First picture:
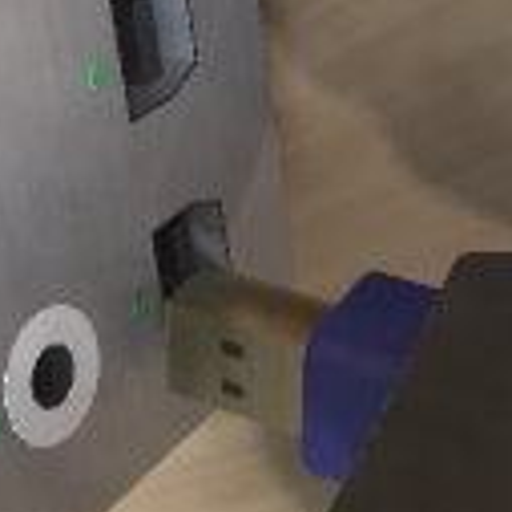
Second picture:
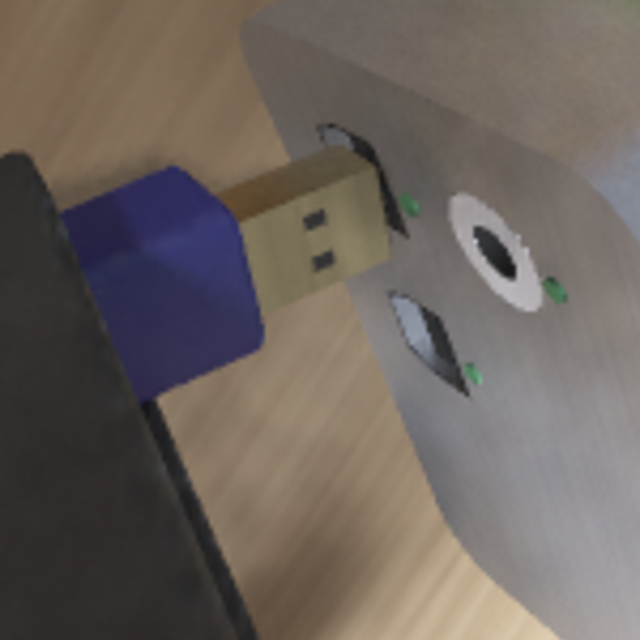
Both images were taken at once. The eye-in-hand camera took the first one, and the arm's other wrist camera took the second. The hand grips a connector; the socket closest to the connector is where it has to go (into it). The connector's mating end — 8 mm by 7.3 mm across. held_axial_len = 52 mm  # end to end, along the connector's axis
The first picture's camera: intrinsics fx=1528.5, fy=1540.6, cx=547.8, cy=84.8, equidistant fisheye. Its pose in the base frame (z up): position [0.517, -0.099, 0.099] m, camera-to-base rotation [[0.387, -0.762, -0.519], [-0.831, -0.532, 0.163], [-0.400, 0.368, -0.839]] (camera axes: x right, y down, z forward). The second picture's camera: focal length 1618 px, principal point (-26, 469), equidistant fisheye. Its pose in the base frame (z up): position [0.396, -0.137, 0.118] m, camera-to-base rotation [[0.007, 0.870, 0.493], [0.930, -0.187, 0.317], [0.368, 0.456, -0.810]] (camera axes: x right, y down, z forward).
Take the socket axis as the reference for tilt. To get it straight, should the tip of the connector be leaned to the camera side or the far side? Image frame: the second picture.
Lean it 2° to the camera side.

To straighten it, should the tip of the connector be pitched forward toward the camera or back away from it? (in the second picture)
The tip should be pitched forward toward the camera.

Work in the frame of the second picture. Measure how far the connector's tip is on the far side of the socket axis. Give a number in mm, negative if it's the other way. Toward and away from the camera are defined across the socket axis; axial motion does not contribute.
-5.0

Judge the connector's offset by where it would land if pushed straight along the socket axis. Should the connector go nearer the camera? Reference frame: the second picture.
No

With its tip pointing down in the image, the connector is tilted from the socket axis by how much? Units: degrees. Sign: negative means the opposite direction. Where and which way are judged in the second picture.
+12

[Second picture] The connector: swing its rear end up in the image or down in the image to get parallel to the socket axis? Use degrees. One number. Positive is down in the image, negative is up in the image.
+12

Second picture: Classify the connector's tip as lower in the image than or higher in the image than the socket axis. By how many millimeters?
1.2 mm lower

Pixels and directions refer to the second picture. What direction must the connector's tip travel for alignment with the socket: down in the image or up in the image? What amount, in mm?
1.2 mm up
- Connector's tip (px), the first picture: (189, 320)
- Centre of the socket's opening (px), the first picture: (194, 262)
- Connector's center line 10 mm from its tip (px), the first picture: (310, 360)
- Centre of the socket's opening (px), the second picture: (360, 174)
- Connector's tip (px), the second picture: (361, 193)
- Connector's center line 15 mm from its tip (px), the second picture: (185, 269)
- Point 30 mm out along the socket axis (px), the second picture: (53, 395)
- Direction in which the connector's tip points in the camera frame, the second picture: [0.91, -0.41, 0.08]
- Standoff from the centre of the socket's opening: 2.6 mm
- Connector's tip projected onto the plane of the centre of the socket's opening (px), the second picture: (387, 175)
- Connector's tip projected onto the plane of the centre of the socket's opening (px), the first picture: (162, 314)

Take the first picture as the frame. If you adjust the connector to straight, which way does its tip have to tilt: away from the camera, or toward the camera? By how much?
Away from the camera, 10 degrees

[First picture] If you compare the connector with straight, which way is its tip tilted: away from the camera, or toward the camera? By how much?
Toward the camera, 10 degrees

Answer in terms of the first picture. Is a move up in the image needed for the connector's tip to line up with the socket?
Yes
